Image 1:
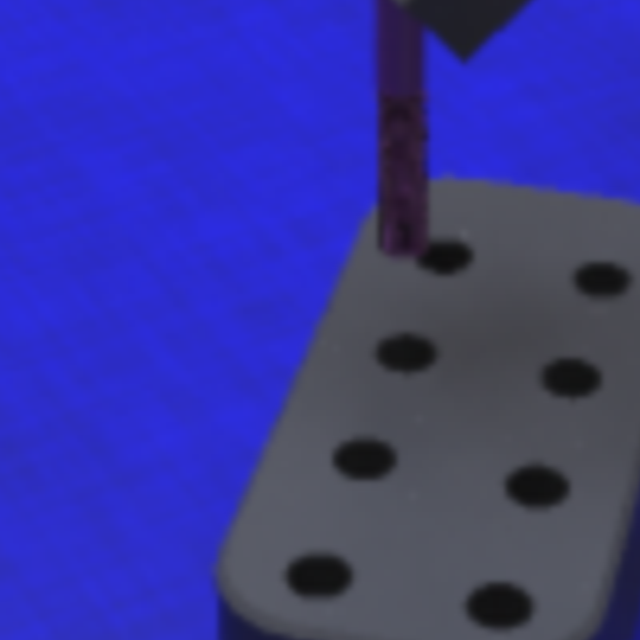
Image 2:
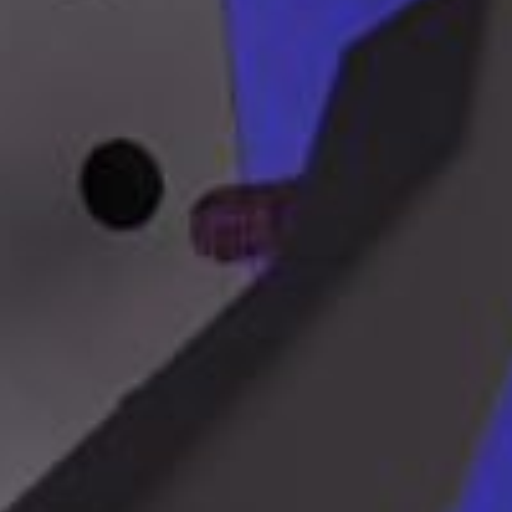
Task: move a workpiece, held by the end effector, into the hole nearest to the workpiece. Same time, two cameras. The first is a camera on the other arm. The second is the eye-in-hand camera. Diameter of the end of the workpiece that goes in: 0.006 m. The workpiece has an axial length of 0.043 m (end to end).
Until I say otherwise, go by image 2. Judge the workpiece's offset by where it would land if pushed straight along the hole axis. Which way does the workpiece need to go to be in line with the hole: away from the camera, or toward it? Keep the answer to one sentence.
It needs to go toward the camera.
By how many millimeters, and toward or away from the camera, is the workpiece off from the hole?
1.3 mm away from the camera.
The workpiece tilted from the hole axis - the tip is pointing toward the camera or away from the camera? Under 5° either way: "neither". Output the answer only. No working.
neither
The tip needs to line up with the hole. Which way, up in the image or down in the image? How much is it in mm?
up, 4.2 mm
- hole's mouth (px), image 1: (406, 353)
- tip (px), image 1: (403, 246)
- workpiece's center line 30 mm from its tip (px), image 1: (400, 30)
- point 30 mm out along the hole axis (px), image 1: (407, 144)
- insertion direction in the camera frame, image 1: [0.00, 0.80, 0.60]
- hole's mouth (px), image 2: (122, 185)
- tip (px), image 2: (220, 227)
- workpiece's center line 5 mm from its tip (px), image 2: (254, 222)
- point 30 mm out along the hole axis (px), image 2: (322, 153)
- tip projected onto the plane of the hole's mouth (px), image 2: (143, 235)
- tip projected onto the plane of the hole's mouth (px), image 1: (402, 330)
